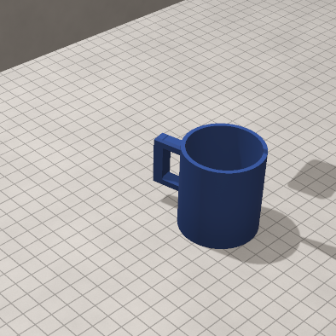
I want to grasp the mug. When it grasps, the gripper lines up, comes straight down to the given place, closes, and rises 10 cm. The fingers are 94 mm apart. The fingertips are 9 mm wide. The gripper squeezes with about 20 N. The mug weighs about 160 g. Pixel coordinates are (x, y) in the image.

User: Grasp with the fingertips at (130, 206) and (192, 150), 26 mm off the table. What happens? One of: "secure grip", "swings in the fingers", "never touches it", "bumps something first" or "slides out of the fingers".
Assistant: secure grip
